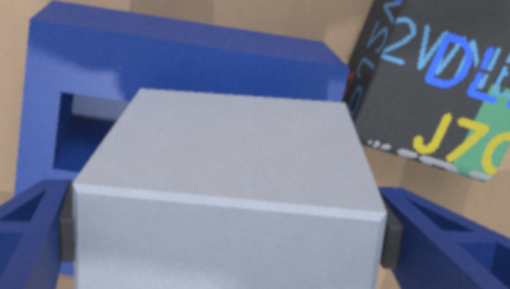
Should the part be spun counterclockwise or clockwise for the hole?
Clockwise
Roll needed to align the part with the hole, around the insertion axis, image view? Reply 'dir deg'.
cw 7
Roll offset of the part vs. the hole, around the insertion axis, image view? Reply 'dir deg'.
ccw 7
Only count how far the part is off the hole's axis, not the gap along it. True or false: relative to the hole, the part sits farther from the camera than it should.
False
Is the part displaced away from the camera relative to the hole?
No
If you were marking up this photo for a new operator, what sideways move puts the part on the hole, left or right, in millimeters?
Left, 22 mm
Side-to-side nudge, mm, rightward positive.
-22 mm
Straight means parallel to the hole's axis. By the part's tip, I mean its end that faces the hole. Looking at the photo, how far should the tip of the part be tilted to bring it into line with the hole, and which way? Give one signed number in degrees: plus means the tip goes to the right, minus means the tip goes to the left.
-7°
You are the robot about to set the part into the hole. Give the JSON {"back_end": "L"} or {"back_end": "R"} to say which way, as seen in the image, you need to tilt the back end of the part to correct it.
{"back_end": "R"}
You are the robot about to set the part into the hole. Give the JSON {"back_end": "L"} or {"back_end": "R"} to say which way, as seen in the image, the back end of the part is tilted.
{"back_end": "L"}
